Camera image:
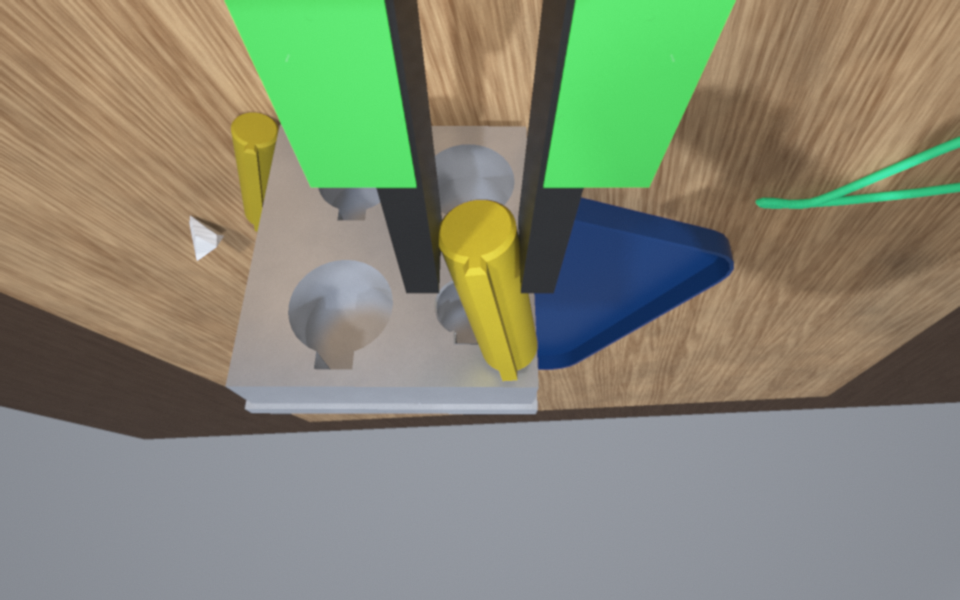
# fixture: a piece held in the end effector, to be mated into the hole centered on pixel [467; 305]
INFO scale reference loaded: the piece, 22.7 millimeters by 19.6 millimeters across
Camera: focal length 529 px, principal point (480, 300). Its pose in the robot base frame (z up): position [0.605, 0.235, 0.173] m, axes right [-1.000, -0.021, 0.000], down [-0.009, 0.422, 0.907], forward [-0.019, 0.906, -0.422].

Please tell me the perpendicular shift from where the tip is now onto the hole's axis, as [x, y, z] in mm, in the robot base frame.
[15.0, 0.1, -17.1]

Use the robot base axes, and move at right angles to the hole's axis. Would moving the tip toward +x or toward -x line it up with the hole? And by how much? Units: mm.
15.0 mm +x

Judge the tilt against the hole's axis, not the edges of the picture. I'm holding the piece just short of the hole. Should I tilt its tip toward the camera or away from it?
Away from the camera.

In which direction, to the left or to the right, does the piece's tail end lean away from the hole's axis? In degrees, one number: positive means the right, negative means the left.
-11

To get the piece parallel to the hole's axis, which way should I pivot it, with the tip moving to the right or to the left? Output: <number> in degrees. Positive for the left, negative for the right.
11

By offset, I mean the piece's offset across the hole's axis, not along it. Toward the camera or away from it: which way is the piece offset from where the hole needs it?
Toward

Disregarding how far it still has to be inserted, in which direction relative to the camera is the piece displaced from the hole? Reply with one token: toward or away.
toward

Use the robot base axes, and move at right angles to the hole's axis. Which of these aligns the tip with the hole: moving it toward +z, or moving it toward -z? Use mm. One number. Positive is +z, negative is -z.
-17.1
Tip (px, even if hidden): (509, 347)
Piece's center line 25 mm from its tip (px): (499, 312)
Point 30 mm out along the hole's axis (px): (466, 266)
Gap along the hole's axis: 3.3 mm
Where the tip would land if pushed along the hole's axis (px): (509, 350)
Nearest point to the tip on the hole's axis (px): (466, 302)
